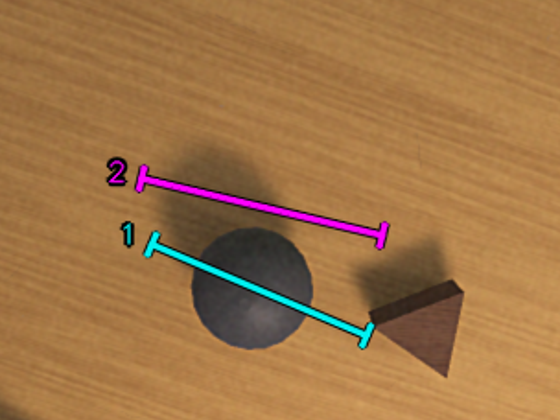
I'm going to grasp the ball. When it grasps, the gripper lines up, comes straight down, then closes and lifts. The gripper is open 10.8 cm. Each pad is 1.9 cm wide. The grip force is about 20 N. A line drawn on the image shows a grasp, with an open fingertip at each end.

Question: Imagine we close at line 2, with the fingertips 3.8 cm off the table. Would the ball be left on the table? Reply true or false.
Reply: true
